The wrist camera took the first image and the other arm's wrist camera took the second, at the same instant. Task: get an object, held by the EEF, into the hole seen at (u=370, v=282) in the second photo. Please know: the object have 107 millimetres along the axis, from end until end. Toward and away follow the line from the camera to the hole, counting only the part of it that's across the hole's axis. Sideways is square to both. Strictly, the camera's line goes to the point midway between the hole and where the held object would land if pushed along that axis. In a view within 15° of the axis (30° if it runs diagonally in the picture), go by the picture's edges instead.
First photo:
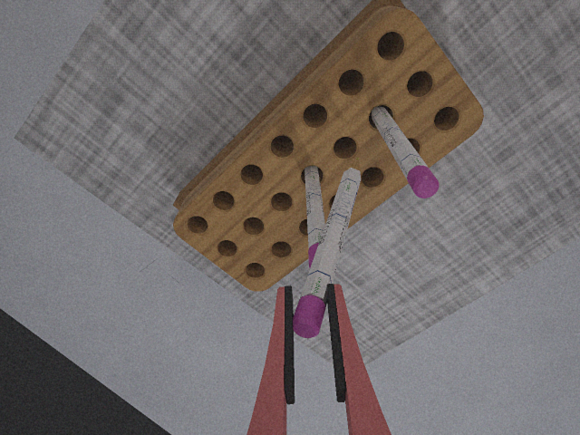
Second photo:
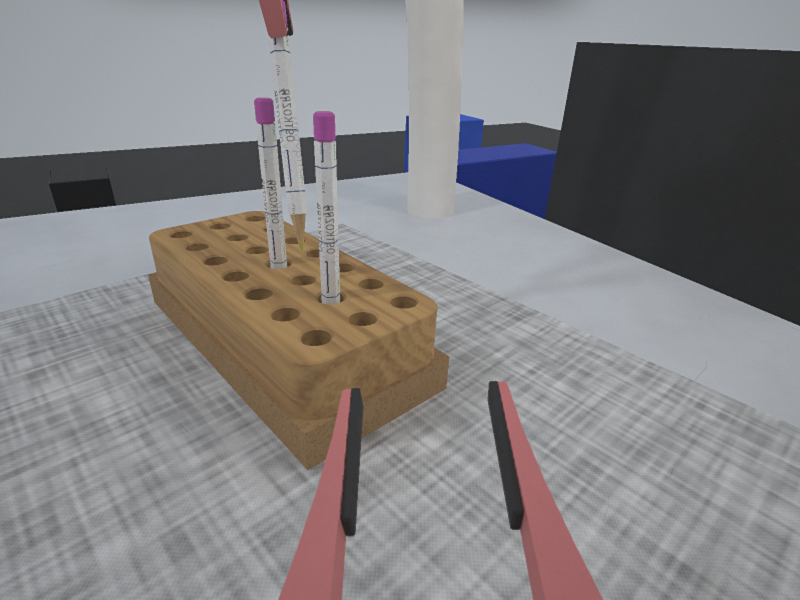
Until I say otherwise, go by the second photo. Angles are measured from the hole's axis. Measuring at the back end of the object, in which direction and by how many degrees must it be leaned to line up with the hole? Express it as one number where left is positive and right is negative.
-4°

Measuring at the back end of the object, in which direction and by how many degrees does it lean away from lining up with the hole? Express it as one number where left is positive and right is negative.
+4°

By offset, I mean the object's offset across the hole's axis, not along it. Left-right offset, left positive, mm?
32.5 mm

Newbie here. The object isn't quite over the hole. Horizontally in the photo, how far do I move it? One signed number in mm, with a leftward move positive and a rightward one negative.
-32.5 mm

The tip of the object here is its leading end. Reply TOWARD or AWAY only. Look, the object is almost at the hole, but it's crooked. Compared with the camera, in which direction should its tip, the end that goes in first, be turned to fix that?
AWAY

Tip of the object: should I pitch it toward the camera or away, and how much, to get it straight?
Away, 16°
